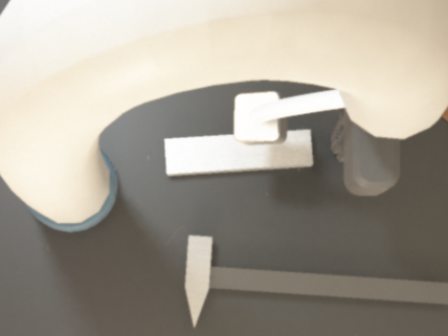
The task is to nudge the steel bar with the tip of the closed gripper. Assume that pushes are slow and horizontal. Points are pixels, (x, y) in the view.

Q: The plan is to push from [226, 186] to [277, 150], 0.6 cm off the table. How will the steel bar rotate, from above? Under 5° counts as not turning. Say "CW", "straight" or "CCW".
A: CCW
